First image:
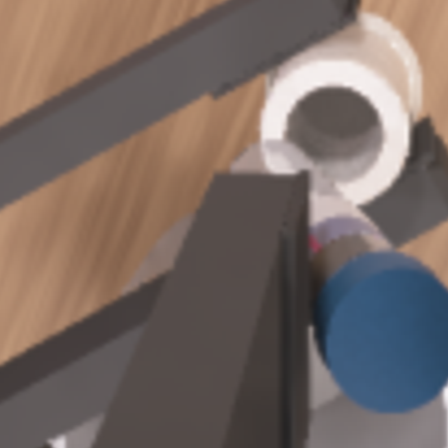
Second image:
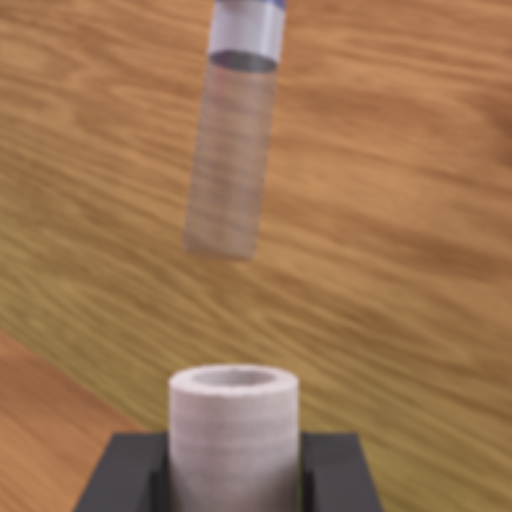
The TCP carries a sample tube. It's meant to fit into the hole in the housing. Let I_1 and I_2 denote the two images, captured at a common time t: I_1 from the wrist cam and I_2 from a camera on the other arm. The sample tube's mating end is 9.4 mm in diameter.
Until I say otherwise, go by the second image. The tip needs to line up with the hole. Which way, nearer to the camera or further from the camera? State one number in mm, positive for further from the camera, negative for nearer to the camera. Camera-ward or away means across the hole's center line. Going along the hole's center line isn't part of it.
5.6
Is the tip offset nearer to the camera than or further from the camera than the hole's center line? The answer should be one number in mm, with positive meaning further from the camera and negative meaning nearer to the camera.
-5.6
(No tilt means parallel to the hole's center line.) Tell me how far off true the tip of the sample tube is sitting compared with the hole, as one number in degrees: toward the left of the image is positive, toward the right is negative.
7°
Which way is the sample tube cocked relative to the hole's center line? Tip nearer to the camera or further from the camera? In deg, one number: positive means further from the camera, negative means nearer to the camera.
-14
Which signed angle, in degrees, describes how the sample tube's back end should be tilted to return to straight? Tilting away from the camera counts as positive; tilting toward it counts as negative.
-14°
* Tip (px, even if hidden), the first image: [269, 182]
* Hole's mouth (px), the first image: [334, 135]
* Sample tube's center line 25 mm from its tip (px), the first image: [320, 245]
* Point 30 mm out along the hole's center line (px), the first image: [319, 205]
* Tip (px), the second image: [217, 256]
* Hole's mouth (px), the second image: [233, 377]
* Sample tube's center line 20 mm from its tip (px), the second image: [237, 105]
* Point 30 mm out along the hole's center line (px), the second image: [233, 150]
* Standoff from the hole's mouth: 16.7 mm
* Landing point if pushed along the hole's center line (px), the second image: [218, 387]
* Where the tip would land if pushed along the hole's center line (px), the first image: [282, 145]
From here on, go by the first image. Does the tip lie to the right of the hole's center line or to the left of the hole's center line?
Left
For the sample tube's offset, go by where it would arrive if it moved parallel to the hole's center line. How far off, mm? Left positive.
5.9 mm
